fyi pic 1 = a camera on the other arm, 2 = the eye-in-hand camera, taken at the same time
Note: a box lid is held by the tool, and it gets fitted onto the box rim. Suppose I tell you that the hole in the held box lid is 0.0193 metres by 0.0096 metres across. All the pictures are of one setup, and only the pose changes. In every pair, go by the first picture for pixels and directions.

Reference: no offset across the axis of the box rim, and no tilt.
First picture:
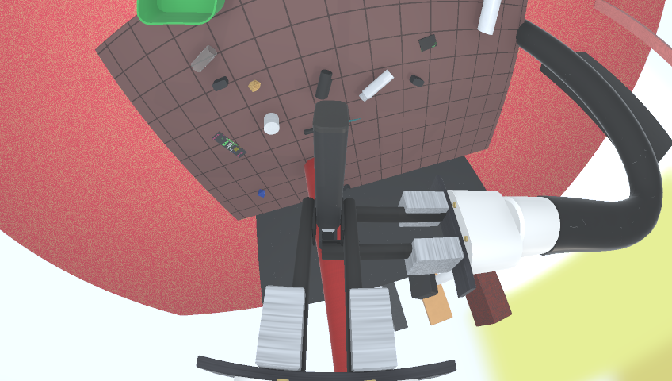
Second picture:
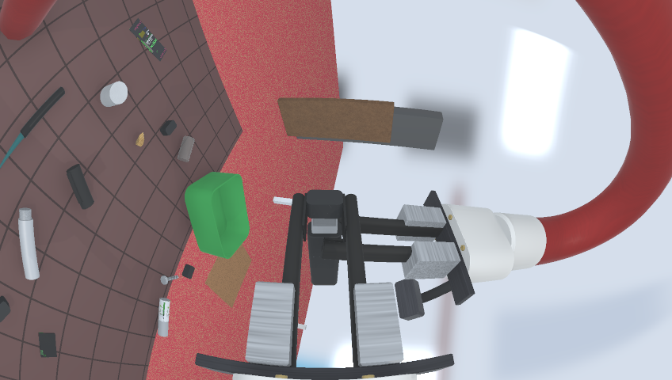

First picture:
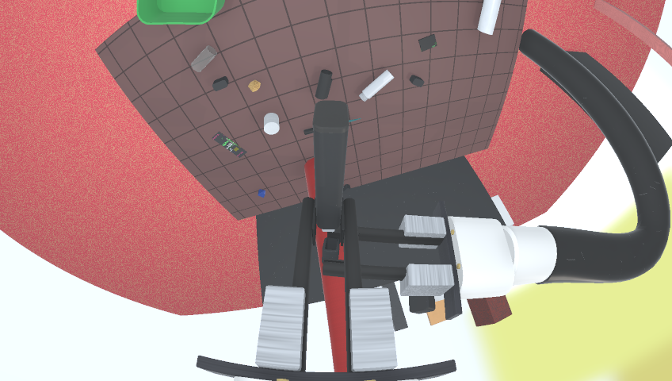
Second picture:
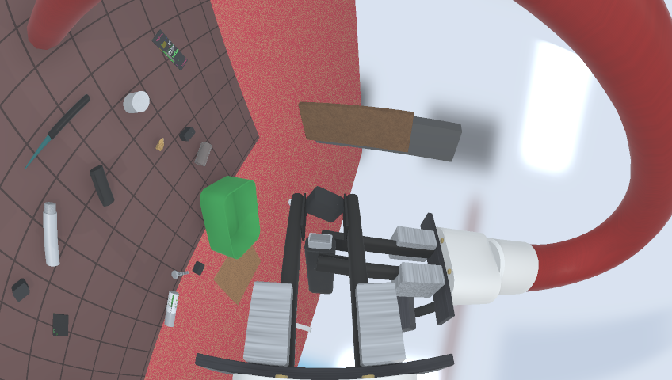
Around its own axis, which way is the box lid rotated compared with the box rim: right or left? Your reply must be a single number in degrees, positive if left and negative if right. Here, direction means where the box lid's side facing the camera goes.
5
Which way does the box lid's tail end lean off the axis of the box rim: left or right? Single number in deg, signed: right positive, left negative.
-1
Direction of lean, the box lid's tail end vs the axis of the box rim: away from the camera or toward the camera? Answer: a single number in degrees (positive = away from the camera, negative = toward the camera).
-31
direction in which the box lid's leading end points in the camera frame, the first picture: [0.05, -0.95, -0.30]

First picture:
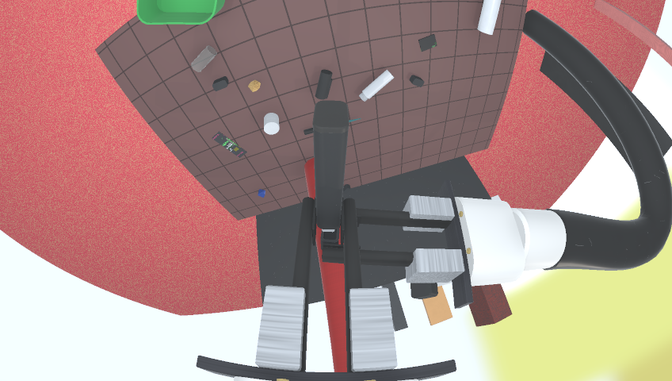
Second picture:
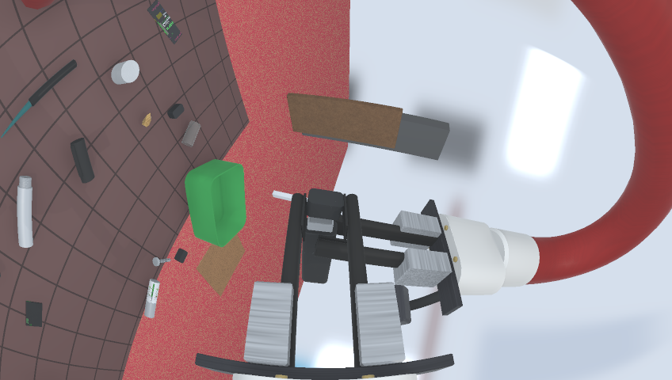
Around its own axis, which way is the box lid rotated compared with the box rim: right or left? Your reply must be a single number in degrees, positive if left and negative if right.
4
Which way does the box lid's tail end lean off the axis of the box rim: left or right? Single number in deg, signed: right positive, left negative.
0
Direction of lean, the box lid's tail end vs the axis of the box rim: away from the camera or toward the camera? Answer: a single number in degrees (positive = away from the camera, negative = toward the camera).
-6
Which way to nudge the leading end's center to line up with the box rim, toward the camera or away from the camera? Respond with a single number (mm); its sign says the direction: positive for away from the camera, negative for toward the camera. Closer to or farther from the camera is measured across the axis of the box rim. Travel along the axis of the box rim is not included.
0.7
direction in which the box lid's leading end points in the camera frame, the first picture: [0.04, -0.74, -0.67]

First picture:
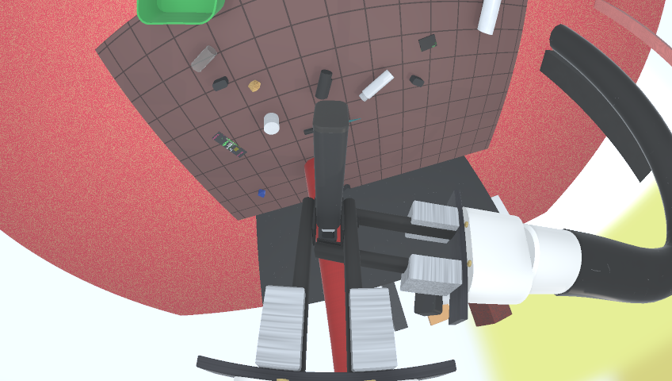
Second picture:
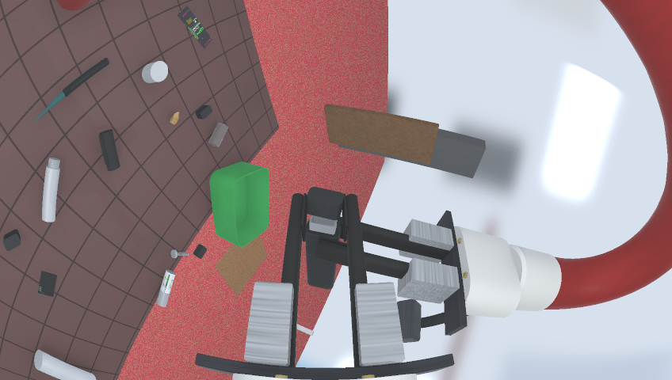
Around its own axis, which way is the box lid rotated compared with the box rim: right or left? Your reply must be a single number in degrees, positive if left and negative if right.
0
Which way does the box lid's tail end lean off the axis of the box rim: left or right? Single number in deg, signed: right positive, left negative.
-5
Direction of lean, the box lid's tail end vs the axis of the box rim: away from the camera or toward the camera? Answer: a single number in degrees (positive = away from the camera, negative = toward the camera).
-2
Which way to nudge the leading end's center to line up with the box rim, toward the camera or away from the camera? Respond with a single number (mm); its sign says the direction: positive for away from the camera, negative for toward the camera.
0.0
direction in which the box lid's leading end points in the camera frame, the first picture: [0.13, -0.69, -0.72]

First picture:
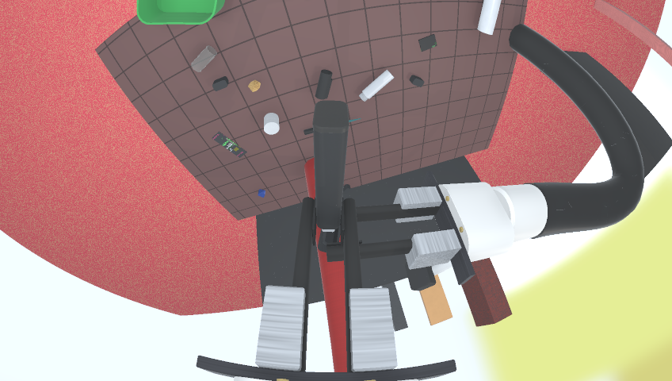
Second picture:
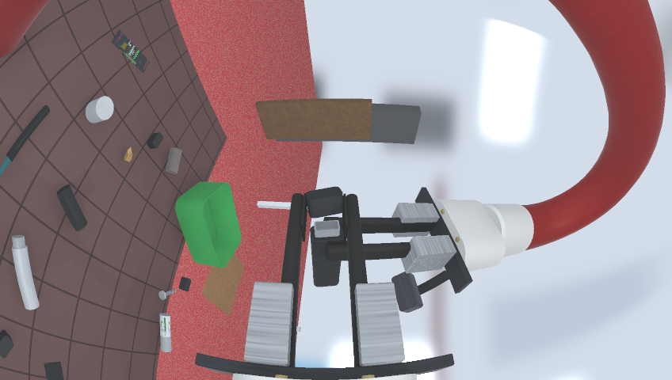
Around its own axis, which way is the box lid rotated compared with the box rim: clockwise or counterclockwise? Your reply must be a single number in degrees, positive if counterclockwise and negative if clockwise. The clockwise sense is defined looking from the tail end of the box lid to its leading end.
8
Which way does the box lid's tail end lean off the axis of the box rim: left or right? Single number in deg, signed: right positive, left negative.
-18
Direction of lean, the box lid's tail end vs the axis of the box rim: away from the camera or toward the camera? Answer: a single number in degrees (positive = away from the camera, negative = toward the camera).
4
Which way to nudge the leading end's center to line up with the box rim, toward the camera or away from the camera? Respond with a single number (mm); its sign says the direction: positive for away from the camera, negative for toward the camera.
-1.5
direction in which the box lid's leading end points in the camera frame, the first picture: [0.34, -0.57, -0.75]

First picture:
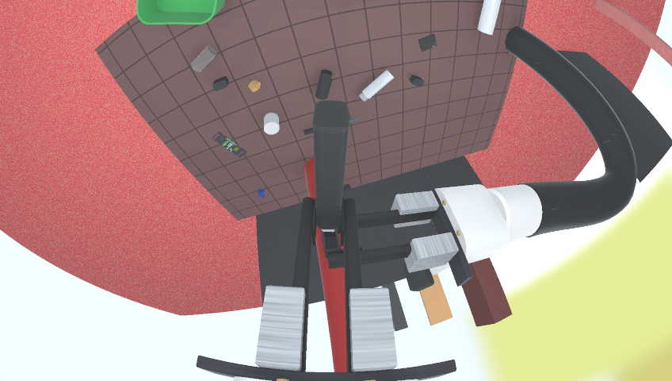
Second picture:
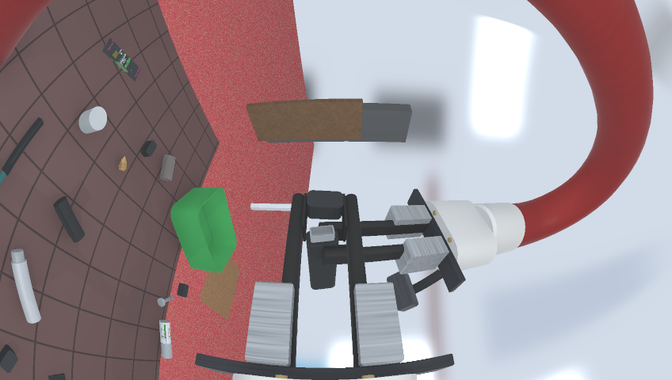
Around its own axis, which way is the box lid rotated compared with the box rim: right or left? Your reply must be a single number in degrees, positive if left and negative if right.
-8
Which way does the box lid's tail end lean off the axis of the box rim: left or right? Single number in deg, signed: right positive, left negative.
7
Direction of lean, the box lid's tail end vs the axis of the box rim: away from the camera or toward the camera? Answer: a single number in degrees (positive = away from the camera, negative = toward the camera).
-2
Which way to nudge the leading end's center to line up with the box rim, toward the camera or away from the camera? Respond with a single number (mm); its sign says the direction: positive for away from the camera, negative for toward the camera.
1.2
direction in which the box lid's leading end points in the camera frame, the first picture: [-0.08, -0.68, -0.73]
